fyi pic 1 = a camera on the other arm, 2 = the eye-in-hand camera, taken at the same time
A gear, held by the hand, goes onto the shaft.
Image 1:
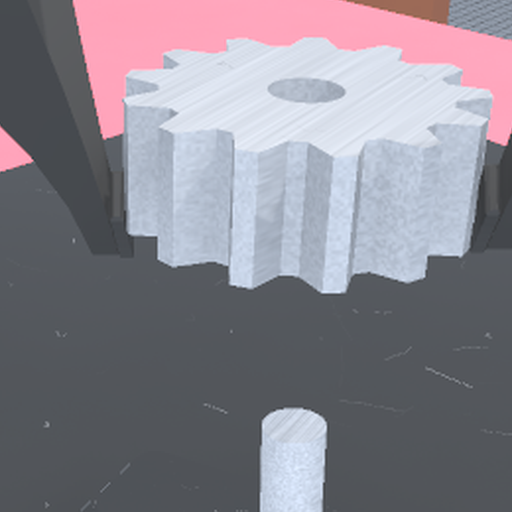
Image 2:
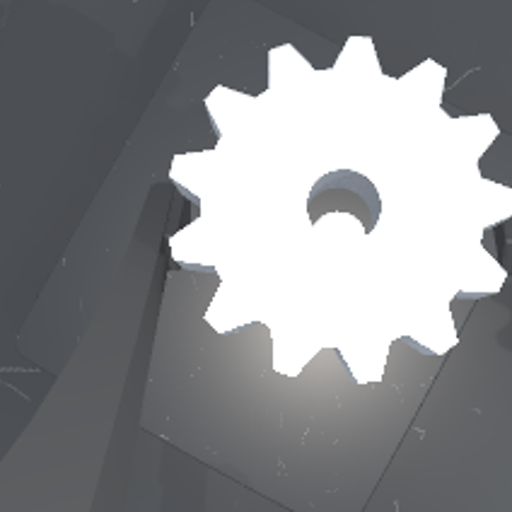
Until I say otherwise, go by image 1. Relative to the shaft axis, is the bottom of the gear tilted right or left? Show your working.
Bottom at (297, 216)
10 mm back along its center line: (302, 144)
If it were straight, that would be at (300, 144)
The difference has a component of 2.3 px right
At about 7.54 px/mm, that's 2.3 / 7.54 = 0.3 mm
Its back end leans asin(0.3 / 10) = 2° that way, so its bottom points left
So: left
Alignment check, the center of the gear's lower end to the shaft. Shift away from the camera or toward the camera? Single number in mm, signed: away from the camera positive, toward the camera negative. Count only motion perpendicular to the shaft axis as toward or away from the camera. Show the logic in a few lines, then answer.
Bottom at (297, 216), shaft at (294, 425)
Gap along the axis ≈ 34.0 mm
Pushed straight on, it lands at (290, 424)
Its miss has a component of 0.5 px away from the camera
Scale that way ≈ 3.54 px/mm
Offset = 0.5 / 3.54 = 0.1 mm
So: -0.1
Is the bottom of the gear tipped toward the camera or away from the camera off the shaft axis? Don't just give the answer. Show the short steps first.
If it were straight, the gear would be seen about 66° from end-on
It's seen about 68° from end-on
Its back end leans 68 - 66 = 2° away from the camera, so its bottom points toward the camera
So: toward
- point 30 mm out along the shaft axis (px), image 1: (301, 243)
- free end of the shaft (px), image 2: (338, 239)
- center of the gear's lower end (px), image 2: (337, 220)
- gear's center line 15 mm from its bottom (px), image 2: (343, 207)
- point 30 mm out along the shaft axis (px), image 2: (341, 224)
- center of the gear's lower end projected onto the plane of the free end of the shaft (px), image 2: (334, 237)
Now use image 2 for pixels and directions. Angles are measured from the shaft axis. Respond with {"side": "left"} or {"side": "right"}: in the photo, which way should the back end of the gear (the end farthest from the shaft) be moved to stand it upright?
{"side": "left"}
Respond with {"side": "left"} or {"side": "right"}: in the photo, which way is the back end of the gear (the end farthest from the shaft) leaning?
{"side": "right"}
